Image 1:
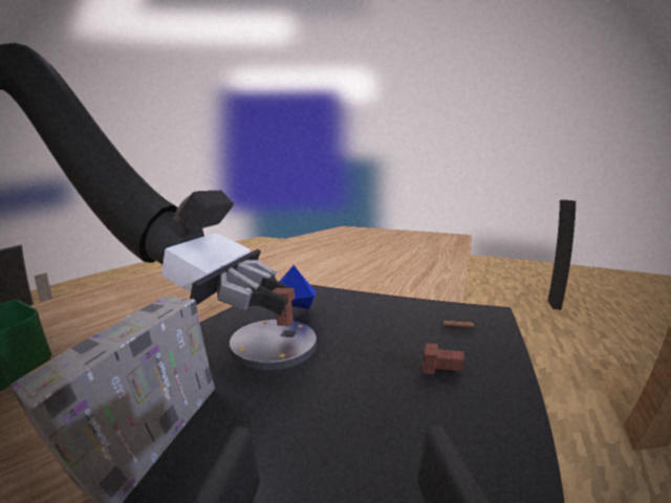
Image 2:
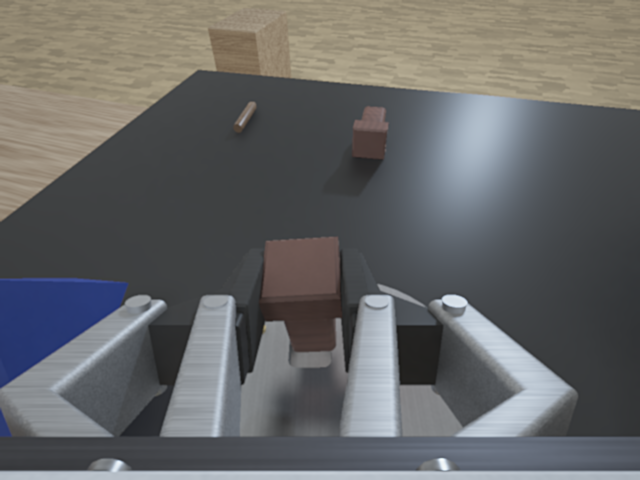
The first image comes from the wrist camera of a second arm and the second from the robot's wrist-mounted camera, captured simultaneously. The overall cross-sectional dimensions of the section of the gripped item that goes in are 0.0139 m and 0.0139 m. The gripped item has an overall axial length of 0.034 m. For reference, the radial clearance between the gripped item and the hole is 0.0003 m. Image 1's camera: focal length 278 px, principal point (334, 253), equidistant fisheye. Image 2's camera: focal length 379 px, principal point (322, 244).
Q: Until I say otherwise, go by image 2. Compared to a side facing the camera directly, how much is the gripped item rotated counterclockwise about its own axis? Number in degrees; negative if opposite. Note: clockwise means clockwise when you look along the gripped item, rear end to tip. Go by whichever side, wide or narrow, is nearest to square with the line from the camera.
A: -11.7
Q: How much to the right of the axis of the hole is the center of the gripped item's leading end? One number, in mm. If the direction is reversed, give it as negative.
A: +1.8
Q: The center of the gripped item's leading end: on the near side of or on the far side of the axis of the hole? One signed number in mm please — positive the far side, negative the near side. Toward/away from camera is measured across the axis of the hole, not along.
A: -1.7
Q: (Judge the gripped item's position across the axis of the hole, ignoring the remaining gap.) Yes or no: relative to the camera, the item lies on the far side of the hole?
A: No
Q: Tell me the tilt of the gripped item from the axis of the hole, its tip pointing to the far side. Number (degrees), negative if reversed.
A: +3.7
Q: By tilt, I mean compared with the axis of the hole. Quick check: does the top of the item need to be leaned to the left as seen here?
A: No.
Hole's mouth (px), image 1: (288, 333)
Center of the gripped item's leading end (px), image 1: (285, 323)
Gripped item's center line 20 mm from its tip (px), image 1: (282, 304)
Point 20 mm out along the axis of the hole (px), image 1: (286, 316)
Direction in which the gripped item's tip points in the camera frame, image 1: [0.07, 0.99, 0.12]
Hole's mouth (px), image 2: (310, 347)
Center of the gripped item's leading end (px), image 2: (314, 331)
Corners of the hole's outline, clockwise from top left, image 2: (290, 329), (330, 329), (331, 367), (287, 367)
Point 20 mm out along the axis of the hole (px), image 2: (307, 314)
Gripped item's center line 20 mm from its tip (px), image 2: (306, 297)
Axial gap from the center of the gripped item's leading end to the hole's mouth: 12.6 mm
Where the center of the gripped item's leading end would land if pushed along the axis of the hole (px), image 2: (315, 351)
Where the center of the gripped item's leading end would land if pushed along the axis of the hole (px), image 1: (286, 334)
